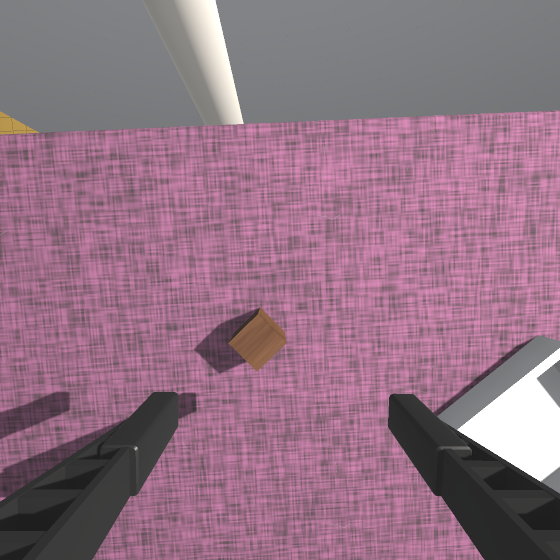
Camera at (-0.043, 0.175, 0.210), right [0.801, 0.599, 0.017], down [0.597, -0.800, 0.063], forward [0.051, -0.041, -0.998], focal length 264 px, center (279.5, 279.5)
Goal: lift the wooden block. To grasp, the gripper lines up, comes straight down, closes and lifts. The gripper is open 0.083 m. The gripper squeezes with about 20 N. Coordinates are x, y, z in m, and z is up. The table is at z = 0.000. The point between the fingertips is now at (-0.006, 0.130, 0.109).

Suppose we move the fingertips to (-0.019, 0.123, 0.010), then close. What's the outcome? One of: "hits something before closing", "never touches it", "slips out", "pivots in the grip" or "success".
success
